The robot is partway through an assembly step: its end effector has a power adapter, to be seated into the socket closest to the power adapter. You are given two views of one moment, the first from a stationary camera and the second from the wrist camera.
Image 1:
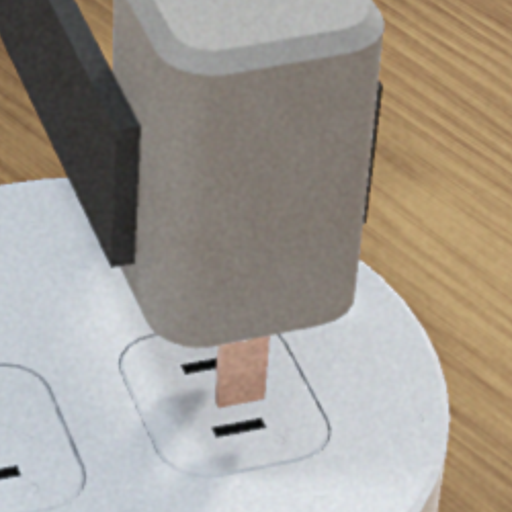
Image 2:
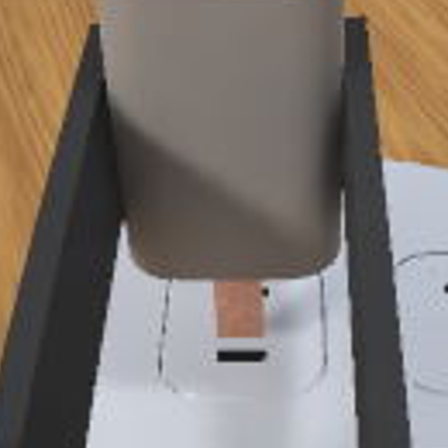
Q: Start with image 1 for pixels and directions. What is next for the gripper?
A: It's lined up and straight, so slide it straight in.
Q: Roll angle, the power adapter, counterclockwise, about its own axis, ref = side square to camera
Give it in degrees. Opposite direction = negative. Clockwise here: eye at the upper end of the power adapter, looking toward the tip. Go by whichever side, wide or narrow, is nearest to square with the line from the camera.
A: 21
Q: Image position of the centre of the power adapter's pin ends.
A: (223, 370)
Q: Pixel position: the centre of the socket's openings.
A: (222, 395)
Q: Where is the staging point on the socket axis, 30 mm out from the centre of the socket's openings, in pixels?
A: (234, 215)
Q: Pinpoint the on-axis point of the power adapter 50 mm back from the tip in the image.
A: (243, 50)
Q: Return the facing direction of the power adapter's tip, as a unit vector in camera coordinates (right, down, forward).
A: [0.03, 0.73, 0.68]
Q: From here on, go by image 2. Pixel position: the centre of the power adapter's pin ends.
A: (242, 303)
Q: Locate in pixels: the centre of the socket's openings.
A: (243, 323)
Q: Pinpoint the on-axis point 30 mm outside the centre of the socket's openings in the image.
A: (233, 155)
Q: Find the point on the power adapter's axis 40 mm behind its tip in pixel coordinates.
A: (228, 61)
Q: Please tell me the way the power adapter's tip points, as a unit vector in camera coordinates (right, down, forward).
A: [0.00, 0.81, 0.59]
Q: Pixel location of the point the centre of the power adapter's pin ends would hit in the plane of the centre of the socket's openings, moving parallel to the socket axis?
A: (244, 324)
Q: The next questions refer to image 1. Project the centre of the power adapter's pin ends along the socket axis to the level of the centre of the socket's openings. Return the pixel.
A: (222, 394)
